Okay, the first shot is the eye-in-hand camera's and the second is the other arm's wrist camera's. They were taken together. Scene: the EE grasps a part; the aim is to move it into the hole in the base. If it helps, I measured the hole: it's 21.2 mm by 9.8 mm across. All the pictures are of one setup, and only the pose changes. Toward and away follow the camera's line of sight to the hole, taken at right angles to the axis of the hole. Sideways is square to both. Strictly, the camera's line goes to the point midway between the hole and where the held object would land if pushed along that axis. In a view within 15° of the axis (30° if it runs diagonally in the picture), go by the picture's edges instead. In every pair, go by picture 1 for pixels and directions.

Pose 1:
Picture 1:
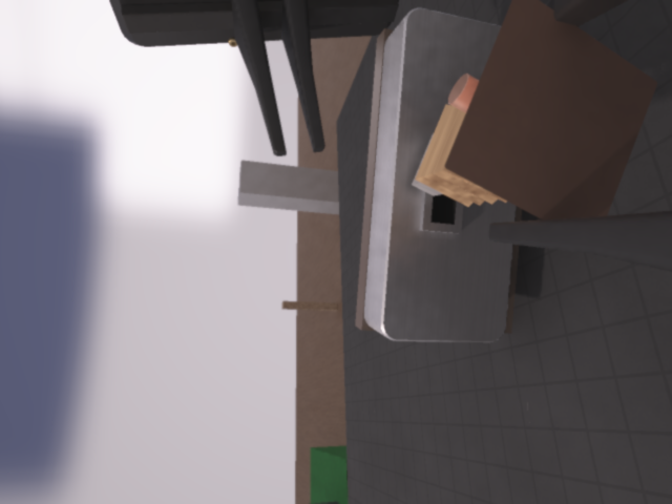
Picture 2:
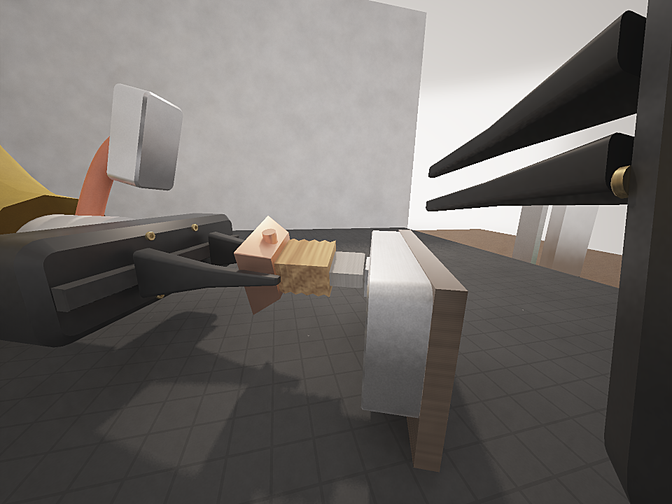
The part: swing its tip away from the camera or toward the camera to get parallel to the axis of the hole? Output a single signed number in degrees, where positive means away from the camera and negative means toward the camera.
0
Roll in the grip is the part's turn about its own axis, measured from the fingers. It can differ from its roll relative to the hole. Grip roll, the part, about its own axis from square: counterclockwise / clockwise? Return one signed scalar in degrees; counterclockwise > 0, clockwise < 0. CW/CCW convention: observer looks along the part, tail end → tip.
-19
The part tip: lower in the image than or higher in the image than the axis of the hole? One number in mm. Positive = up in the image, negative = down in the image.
11.8
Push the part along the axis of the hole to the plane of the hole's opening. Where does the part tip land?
(430, 165)
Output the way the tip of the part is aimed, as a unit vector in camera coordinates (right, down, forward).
[-0.25, -0.04, 0.97]

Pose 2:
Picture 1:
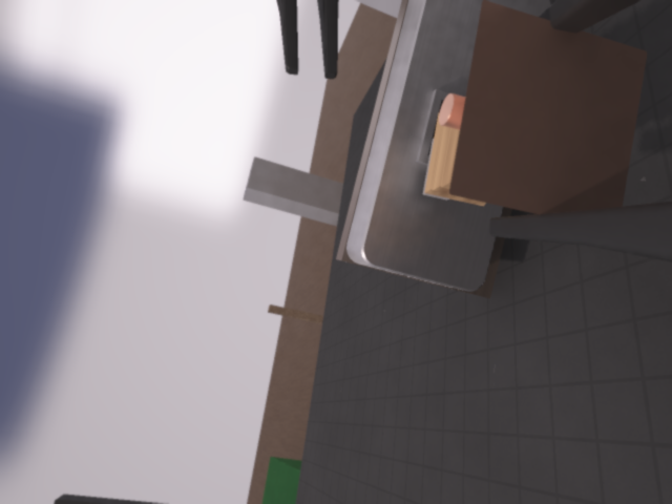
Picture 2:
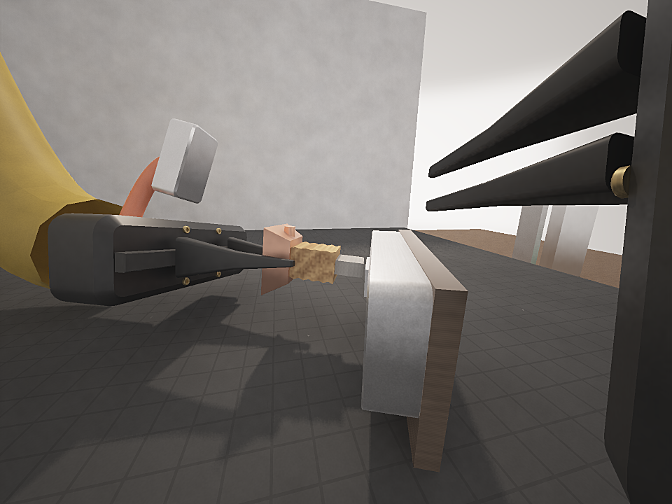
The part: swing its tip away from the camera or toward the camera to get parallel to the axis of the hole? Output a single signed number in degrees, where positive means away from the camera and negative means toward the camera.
-3
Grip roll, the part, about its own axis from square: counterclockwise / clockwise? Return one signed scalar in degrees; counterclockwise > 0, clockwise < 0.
-6
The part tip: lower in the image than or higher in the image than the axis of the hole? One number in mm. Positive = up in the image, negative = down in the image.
-12.0
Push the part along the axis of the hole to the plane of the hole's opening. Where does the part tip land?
(435, 170)
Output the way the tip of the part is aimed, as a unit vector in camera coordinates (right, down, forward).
[-0.18, 0.00, 0.98]

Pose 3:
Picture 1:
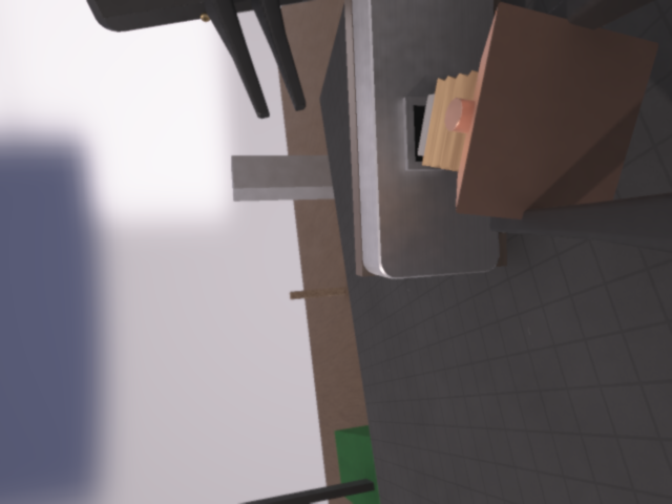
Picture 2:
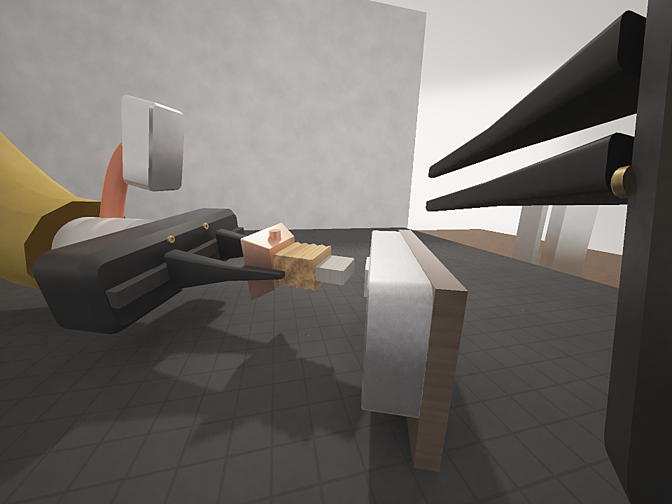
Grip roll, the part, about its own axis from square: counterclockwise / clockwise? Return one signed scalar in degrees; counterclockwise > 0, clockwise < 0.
0
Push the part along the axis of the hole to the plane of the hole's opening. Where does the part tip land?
(421, 133)
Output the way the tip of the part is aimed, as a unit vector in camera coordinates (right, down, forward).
[-0.25, -0.27, 0.93]
